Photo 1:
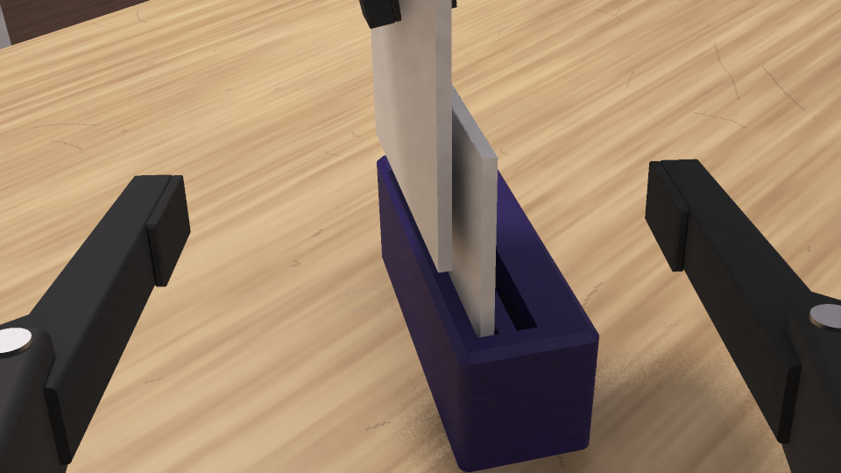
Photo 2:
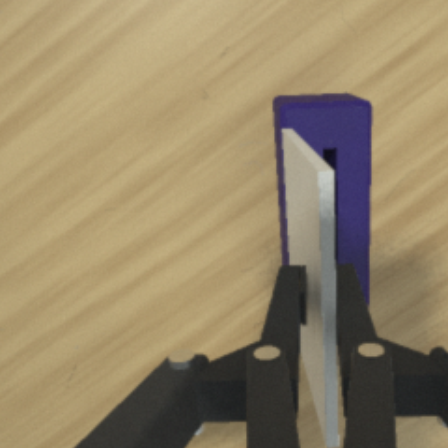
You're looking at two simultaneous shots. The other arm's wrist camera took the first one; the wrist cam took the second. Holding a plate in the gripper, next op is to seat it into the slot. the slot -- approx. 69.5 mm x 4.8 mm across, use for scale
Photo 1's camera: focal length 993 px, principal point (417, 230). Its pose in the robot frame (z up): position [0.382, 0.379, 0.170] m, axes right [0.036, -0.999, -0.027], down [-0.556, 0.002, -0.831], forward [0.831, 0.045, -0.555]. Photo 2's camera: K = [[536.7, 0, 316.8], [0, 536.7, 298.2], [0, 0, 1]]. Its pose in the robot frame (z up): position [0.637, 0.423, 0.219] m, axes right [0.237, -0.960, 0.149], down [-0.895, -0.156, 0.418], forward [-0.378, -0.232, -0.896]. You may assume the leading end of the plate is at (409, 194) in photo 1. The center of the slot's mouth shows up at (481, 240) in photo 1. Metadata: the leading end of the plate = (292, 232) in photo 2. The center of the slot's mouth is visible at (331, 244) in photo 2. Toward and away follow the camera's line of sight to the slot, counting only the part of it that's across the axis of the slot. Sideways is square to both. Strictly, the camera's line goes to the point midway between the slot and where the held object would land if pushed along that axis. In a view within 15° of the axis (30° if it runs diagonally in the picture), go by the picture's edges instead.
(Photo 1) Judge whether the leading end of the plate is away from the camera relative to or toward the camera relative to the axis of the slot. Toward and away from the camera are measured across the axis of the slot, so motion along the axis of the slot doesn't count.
Away
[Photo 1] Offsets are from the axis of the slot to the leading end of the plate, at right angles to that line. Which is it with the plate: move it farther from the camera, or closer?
Move it closer to the camera, 5 mm.
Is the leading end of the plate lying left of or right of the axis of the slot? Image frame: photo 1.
Left
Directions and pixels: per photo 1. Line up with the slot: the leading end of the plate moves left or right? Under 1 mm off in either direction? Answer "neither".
Right
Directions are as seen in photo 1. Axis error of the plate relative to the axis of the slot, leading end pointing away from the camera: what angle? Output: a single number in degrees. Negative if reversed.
-1
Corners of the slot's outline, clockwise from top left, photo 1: (436, 172), (453, 169), (538, 327), (516, 330)
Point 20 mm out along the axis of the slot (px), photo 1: (482, 169)
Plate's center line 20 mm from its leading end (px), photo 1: (407, 119)
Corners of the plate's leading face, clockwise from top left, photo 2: (282, 129), (291, 128), (300, 320), (292, 321)
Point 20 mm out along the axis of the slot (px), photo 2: (341, 263)
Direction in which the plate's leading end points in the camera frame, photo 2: [-0.16, -0.40, 0.90]
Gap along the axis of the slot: 10 mm
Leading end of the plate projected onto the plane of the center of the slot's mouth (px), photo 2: (289, 223)
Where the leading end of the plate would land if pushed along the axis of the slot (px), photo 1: (411, 229)
